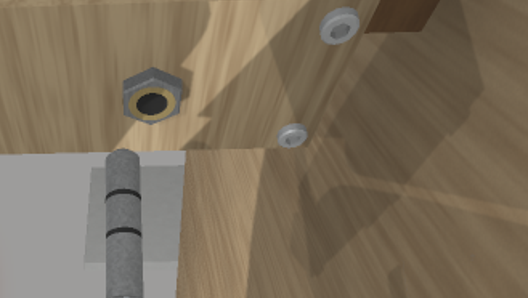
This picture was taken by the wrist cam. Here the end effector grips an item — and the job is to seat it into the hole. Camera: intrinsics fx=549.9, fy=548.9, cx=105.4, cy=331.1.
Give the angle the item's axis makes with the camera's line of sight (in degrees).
54

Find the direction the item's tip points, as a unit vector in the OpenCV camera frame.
[0.00, -0.95, 0.31]

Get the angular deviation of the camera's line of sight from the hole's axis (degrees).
49

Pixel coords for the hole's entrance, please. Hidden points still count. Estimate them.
(152, 104)

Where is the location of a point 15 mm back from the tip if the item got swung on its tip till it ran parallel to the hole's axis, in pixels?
(123, 228)

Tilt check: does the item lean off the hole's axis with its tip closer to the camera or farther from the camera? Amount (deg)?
0°

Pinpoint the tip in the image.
(122, 156)

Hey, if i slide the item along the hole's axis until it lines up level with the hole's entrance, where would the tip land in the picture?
(121, 73)

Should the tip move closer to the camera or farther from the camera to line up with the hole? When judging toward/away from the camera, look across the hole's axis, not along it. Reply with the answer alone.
farther

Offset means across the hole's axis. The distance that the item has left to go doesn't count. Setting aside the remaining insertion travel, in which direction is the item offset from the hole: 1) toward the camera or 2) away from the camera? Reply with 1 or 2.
1

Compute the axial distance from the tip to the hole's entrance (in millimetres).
19

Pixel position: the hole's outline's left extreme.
(136, 105)

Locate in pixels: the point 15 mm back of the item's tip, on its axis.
(123, 228)

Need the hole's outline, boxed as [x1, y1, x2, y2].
[136, 92, 167, 115]

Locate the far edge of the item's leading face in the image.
(123, 163)
